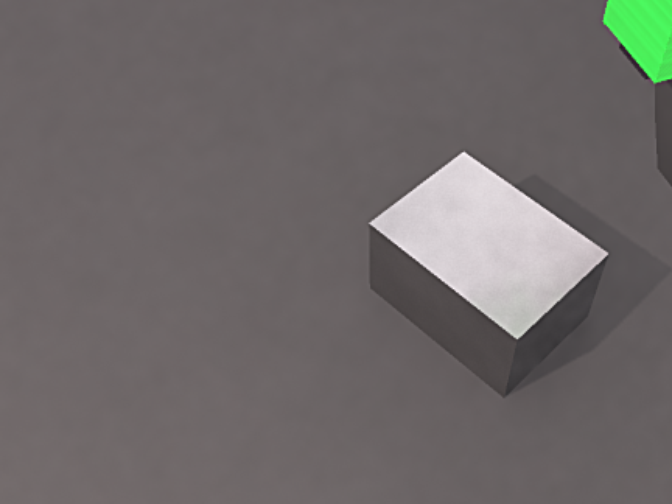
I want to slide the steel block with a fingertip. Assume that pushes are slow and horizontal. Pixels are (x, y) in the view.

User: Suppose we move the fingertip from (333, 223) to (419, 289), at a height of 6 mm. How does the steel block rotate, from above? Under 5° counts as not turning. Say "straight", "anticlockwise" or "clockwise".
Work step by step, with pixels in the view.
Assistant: In the view, it goes mostly right.
The center of mass is at (483, 271). Projected to the push's height, it's at (479, 294).
The push's line passes below the center of mass.
Pushing right, below the center of mass, turns it counterclockwise.
Answer: anticlockwise
